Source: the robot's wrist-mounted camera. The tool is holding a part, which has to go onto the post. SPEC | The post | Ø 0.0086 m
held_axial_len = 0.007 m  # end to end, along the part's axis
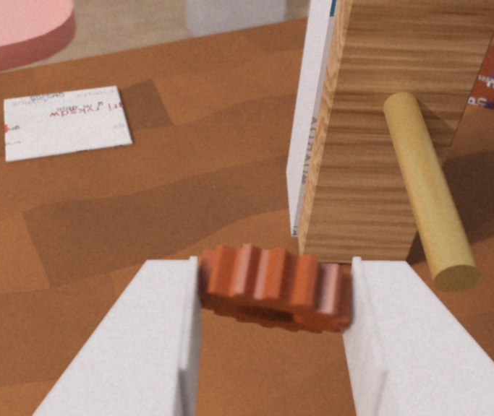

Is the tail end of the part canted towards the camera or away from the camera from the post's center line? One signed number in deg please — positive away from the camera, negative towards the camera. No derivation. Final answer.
+21
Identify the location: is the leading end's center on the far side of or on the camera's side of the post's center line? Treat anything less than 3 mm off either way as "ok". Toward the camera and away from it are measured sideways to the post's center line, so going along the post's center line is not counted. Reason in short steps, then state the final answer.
Leading end at x=276, y=270, post at x=456, y=279
Gap along the axis ≈ 11.7 mm
Pushed straight on, it lands at x=273, y=216
Its miss has a component of 93.2 px towards the camera
Scale that way ≈ 3.59 px/mm
Offset = 93.2 / 3.59 = 26.0 mm
Answer: Camera's side
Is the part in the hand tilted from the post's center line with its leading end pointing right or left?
Right
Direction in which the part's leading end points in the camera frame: [0.18, -0.92, 0.35]
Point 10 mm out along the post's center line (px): x=471, y=323
